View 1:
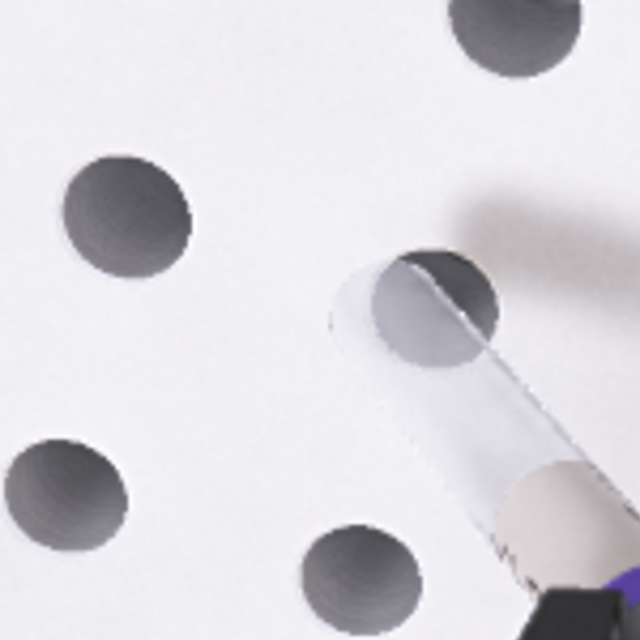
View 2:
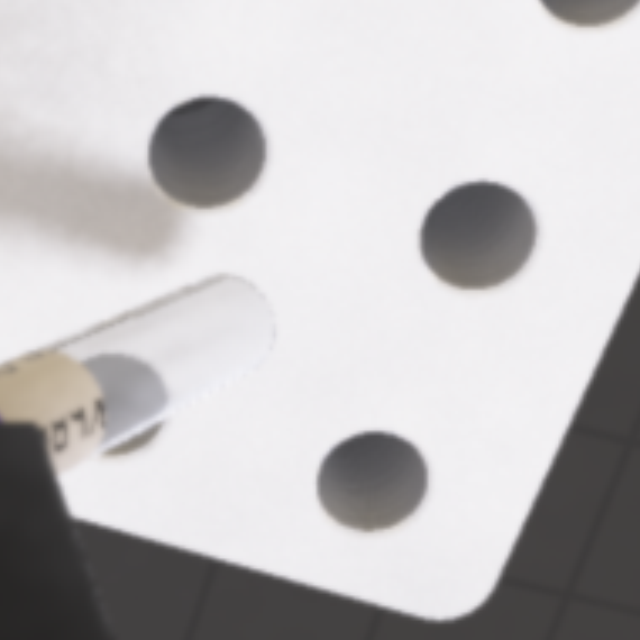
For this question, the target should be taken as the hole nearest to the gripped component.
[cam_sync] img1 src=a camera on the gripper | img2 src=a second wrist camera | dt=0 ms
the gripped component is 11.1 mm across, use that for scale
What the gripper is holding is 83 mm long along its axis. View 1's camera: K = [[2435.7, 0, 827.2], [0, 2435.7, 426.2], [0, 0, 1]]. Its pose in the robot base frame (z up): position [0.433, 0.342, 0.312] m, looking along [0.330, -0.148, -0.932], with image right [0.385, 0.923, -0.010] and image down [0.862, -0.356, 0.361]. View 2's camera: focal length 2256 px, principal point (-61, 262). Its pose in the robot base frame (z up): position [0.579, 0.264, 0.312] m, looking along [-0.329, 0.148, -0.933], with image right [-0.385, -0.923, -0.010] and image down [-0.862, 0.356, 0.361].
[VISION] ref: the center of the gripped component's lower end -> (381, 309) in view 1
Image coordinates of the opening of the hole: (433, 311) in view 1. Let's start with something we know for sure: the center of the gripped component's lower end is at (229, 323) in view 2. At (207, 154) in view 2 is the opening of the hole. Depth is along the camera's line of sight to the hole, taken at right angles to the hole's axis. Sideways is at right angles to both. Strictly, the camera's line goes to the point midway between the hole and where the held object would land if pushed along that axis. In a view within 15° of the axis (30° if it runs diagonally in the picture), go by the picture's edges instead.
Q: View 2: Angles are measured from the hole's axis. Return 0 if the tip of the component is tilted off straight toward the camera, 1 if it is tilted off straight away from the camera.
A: 1

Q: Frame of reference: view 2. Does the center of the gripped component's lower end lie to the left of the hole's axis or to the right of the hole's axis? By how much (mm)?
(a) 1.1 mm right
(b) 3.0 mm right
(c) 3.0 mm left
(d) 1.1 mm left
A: c

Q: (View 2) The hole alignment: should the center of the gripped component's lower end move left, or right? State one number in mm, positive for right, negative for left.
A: +3.0

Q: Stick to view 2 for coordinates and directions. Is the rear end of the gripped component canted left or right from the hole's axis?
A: Left

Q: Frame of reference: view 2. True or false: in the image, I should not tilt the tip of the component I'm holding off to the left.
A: False

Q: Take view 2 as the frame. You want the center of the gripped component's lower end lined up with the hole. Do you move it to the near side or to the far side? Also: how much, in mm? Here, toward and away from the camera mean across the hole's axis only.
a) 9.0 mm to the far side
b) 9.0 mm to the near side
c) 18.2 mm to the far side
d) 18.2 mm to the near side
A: b

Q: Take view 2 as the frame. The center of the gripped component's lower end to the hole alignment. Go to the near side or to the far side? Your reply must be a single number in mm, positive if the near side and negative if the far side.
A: +9.0
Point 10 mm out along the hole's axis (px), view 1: (418, 342)
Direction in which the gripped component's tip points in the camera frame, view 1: [-0.48, -0.46, 0.75]
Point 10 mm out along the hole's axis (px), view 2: (216, 183)
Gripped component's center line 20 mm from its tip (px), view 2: (149, 361)
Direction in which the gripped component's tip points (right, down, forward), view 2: [0.50, -0.16, 0.85]
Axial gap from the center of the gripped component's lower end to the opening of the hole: 27.6 mm
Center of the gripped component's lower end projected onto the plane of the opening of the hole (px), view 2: (203, 232)
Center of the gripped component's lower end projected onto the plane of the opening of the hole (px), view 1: (428, 226)

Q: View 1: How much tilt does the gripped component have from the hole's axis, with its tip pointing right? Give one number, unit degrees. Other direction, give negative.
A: -30
